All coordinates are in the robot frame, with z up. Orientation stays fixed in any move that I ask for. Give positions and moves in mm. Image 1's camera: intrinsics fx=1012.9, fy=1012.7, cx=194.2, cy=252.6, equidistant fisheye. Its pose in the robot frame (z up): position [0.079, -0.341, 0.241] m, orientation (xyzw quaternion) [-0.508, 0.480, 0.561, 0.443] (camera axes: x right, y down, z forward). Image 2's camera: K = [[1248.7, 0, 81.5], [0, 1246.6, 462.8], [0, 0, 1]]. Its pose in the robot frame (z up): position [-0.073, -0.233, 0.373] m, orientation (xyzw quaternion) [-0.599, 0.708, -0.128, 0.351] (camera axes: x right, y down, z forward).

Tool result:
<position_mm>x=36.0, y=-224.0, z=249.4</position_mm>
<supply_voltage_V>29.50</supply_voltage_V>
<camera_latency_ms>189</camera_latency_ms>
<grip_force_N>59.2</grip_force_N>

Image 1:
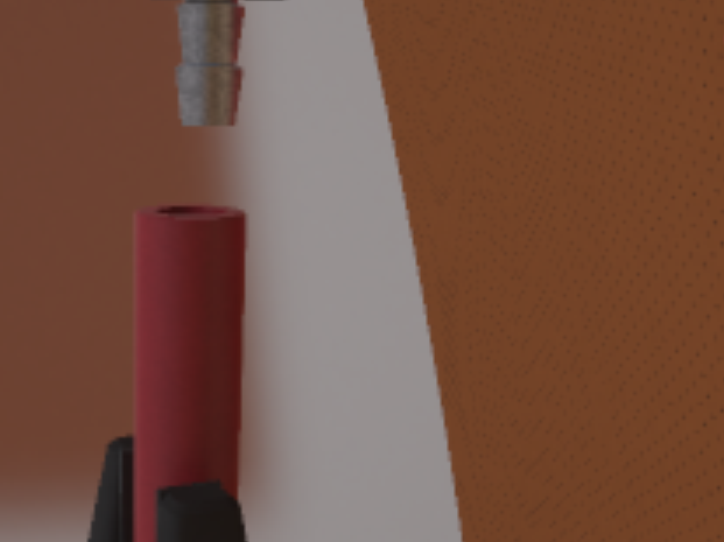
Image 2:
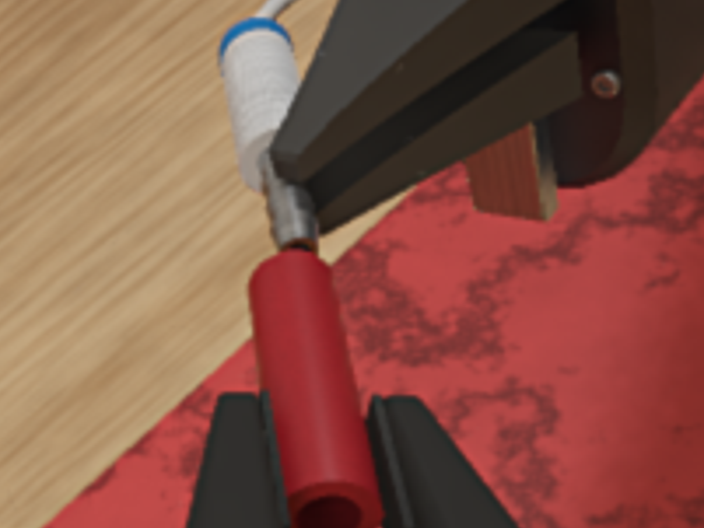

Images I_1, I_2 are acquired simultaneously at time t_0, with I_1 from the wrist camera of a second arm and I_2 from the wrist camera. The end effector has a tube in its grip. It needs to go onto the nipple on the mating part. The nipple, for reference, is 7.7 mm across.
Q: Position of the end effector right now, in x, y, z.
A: x=36.0, y=-224.0, z=249.4

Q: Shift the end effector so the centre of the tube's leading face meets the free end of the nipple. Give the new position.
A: x=45.7, y=-226.1, z=246.5
